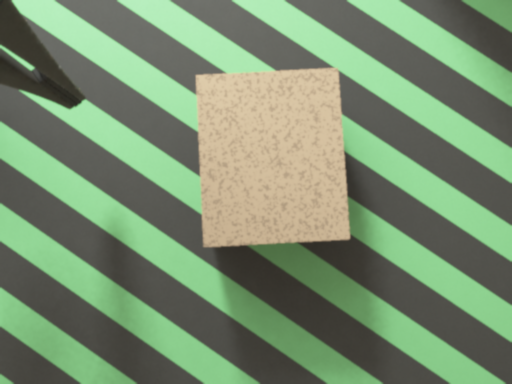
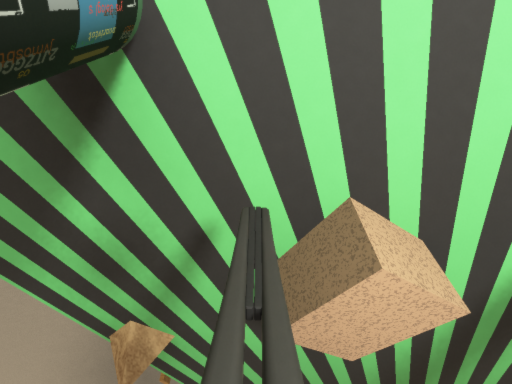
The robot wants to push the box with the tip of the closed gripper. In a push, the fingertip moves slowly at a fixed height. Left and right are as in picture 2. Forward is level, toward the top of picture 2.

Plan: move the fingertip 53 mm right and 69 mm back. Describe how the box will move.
It slides along with almost no turn.

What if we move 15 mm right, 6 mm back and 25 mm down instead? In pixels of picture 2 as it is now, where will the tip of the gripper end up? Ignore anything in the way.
(285, 188)

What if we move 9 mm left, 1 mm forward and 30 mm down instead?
(237, 170)

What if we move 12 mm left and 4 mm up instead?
(225, 219)

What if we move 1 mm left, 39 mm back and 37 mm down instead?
(254, 218)

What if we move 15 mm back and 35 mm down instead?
(256, 190)
